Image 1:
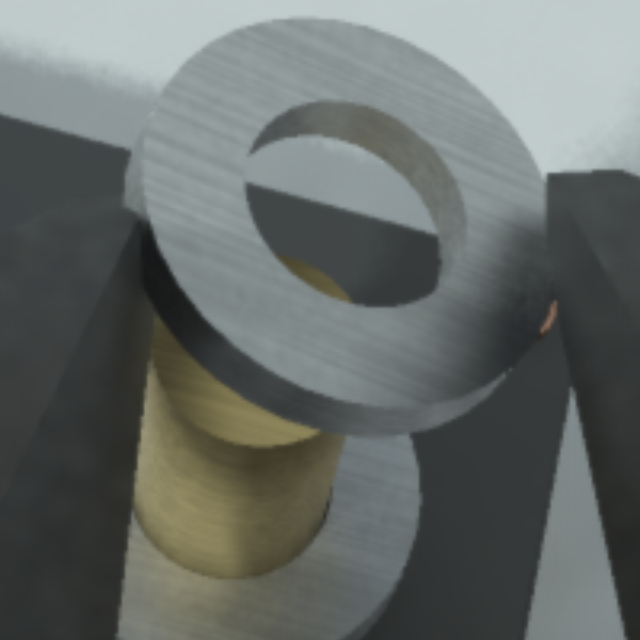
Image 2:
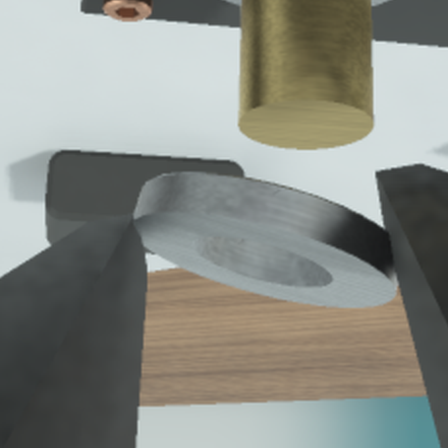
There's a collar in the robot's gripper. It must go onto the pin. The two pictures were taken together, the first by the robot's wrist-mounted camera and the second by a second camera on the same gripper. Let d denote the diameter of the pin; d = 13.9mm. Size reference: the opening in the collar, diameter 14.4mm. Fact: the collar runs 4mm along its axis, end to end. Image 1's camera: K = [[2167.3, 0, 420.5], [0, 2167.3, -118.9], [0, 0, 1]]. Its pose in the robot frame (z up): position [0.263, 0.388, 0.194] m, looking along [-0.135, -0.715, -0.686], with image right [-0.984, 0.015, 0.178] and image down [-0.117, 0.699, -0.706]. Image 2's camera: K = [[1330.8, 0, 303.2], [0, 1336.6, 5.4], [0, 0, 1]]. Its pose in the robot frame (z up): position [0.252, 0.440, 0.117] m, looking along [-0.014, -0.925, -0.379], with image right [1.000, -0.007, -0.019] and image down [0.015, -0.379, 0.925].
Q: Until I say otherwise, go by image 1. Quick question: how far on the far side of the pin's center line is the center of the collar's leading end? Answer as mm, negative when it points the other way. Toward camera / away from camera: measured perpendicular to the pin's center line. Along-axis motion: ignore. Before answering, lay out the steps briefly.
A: Image 1: leading end at [333, 235], pin at [260, 345]
Image 2: leading end at [272, 223], pin at [306, 125]
Let g be the gap along the axis, d the offset away from image 1's camera, and s the offset to the right in image 1
s ≈ 2.9 mm
In image 1 it looks 7.4 mm out along the axis: 0.5 g + 0.87 d - 0.02 s = 7.4
In image 2 it looks 9.7 mm out along the axis: 0.93 g + 0.36 d - 0.06 s = 9.7
Solving: g = 9.4 mm, d = 3.2 mm
Answer: +3.2
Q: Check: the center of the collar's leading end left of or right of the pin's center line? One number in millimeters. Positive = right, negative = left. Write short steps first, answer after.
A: Leading end at [333, 235], pin at [260, 345]
Gap along the axis ≈ 9.4 mm
Pushed straight on, it lands at [314, 312]
Its miss has a component of 45.0 px right
Scale that way ≈ 15.55 px/mm
Offset = 45.0 / 15.55 = 2.9 mm
Answer: +2.9
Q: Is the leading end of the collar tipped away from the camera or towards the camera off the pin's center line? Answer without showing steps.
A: Towards
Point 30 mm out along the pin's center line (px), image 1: [320, 67]
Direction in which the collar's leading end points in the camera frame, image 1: [-0.38, 0.62, 0.68]
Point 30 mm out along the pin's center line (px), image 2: [305, 433]
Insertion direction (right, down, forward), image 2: [0.00, -0.90, 0.45]
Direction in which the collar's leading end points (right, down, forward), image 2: [0.23, -0.87, 0.42]
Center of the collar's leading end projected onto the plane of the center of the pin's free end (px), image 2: [273, 135]
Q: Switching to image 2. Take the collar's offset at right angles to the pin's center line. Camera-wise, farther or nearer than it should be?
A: Farther
